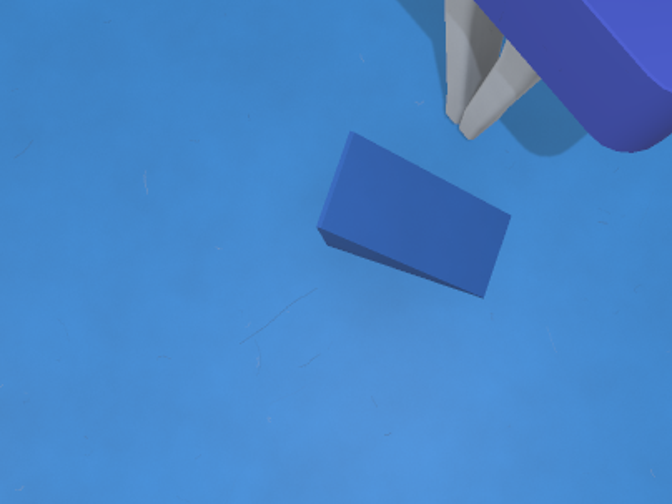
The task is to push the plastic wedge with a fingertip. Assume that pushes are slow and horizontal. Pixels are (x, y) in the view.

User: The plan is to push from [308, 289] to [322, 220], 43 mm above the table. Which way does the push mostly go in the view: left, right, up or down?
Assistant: up

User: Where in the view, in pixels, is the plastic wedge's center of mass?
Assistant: [396, 216]

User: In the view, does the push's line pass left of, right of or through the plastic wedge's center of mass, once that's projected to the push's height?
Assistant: Left of it

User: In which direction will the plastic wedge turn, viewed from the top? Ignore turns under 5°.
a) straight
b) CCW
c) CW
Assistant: c
